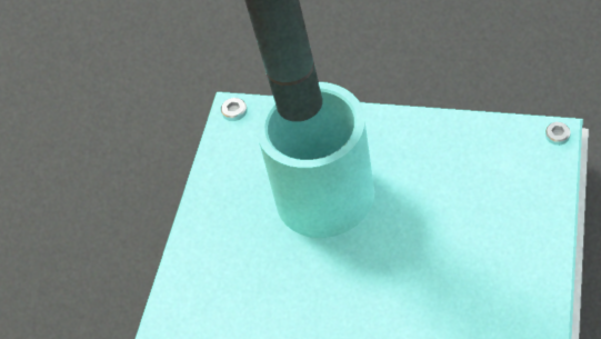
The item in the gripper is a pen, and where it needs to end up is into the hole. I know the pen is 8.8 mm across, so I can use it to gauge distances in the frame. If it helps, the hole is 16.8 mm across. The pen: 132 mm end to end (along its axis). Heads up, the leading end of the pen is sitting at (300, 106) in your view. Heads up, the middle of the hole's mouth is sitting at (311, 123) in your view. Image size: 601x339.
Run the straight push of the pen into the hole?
Yes. It's lined up and straight, so guide it straight in.
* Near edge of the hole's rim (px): (318, 157)
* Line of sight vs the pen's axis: 38°
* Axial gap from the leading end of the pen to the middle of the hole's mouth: 4.4 mm
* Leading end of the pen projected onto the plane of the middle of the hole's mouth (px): (303, 120)
